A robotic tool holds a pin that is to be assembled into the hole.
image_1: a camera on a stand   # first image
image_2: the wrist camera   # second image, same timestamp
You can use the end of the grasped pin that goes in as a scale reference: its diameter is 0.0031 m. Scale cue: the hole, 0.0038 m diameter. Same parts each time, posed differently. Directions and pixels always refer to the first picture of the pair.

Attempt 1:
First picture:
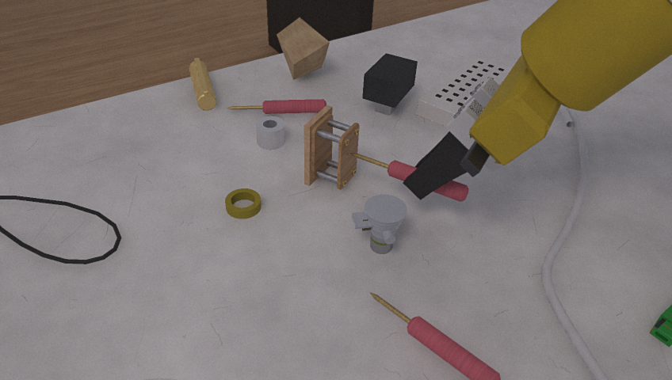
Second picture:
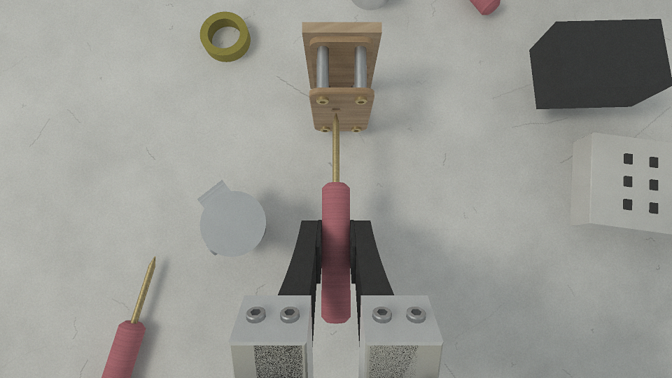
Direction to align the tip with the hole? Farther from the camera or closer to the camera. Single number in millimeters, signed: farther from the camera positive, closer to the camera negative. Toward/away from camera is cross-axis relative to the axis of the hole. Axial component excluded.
0.0
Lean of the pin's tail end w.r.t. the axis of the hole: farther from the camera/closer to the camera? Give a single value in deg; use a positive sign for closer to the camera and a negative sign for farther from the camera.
0
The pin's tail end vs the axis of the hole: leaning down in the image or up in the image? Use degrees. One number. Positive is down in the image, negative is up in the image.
0
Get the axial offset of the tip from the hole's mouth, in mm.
1.5 mm

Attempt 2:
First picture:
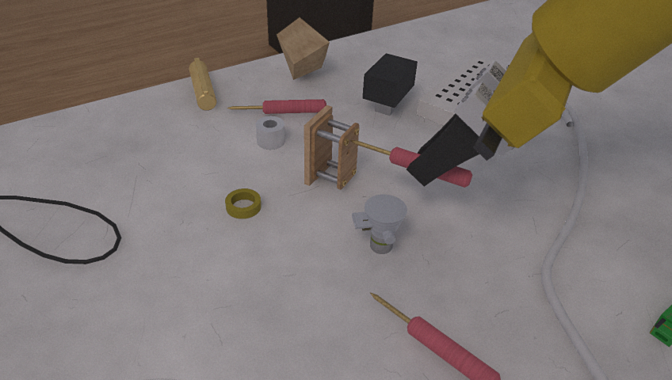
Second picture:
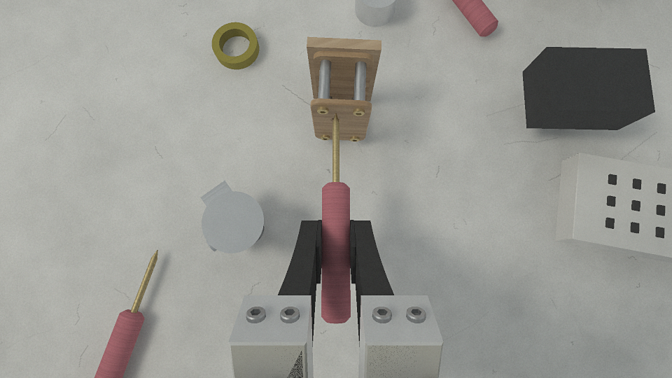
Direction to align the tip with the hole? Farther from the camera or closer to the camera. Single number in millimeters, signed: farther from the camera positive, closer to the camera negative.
+6.5
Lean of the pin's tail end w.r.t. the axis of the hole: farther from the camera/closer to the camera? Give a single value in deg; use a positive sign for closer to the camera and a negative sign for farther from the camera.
-3
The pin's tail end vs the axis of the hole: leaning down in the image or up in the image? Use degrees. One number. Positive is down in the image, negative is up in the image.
-1
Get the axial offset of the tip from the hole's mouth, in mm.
1.0 mm

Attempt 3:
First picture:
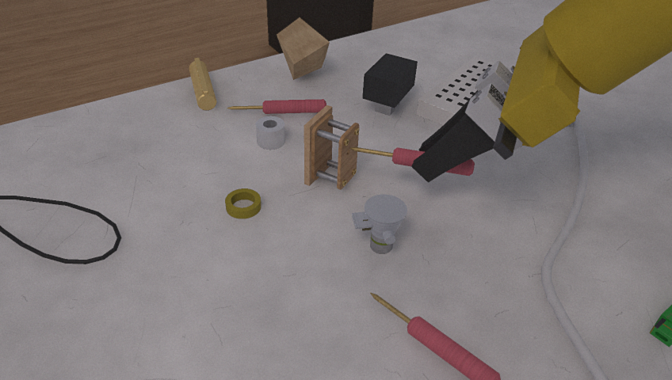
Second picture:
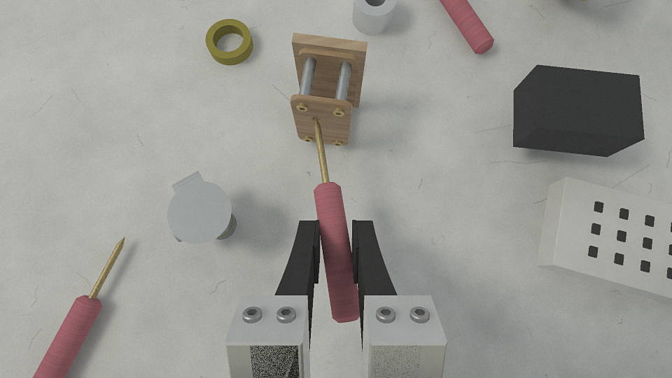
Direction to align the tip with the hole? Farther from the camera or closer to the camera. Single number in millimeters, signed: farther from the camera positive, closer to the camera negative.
+2.6
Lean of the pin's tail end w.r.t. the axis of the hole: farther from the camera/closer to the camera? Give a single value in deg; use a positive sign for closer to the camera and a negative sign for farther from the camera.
-14
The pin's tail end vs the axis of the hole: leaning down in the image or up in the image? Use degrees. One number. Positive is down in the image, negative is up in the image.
-10
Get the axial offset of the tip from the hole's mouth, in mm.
0.7 mm

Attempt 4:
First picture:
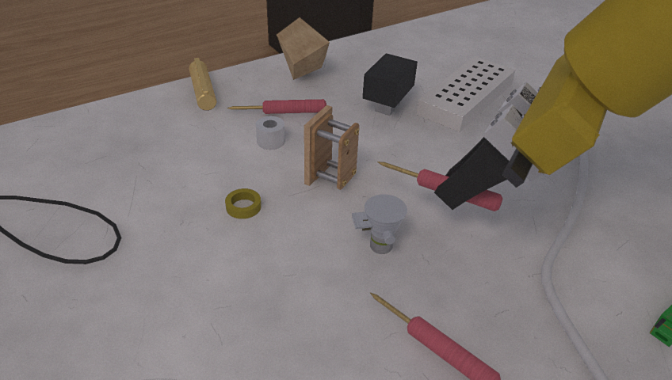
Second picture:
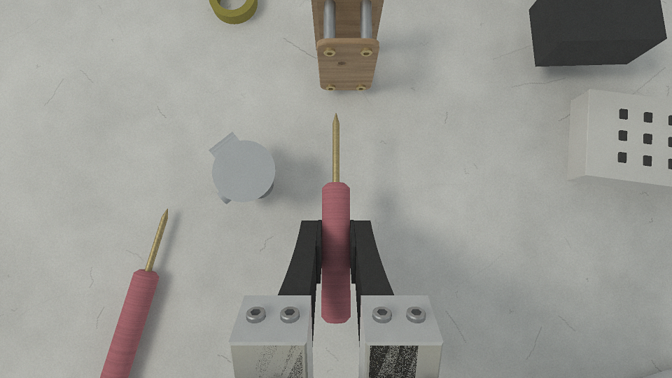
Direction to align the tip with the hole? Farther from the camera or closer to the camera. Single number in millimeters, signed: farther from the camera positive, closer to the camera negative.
+4.0
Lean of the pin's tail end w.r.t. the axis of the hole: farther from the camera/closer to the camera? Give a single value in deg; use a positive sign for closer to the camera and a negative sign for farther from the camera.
+1
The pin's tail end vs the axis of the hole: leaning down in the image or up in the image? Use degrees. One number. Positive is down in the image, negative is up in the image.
-1
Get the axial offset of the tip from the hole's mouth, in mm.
24.4 mm
